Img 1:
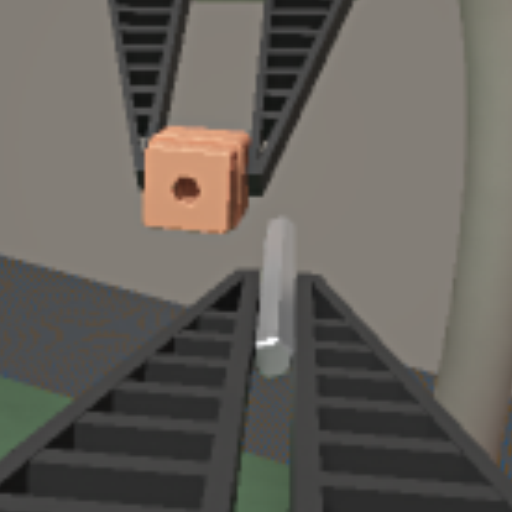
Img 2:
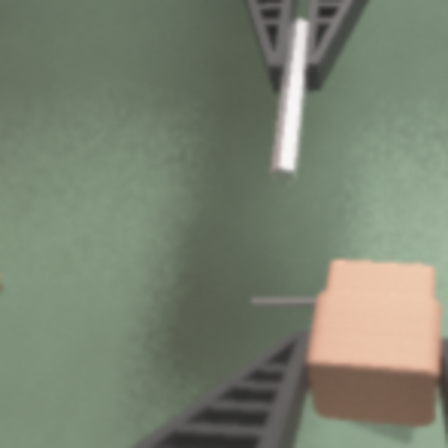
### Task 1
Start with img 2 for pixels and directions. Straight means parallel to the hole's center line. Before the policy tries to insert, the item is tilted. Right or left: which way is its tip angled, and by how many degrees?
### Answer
Right, 5 degrees
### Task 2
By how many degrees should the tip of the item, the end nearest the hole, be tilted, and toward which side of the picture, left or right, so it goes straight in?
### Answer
5° to the left
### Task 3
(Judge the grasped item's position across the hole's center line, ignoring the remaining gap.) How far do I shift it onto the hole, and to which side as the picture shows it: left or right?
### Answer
25.5 mm to the right
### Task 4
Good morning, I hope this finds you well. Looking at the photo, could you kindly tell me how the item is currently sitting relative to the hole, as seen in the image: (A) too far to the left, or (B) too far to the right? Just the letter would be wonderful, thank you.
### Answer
A
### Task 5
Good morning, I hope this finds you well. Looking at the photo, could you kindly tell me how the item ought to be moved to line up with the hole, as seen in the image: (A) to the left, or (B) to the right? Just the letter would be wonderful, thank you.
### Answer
B
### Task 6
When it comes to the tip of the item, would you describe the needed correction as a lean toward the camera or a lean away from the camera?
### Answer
Away
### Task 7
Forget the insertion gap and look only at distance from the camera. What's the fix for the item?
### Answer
Move it toward the camera.
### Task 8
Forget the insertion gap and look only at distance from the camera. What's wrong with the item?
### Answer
Too far from the camera.
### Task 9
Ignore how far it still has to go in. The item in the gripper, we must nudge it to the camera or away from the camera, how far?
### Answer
To the camera, 3.6 mm.
